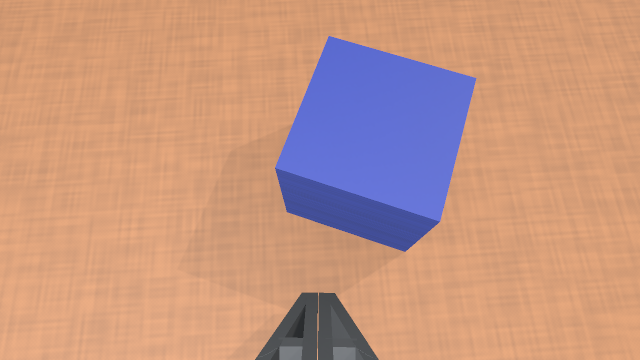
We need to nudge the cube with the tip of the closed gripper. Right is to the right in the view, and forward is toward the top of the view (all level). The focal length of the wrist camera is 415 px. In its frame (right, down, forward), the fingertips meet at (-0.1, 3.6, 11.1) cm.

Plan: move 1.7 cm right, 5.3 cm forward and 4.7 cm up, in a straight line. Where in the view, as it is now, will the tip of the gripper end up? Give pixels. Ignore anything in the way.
(403, 35)

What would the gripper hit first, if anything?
The cube
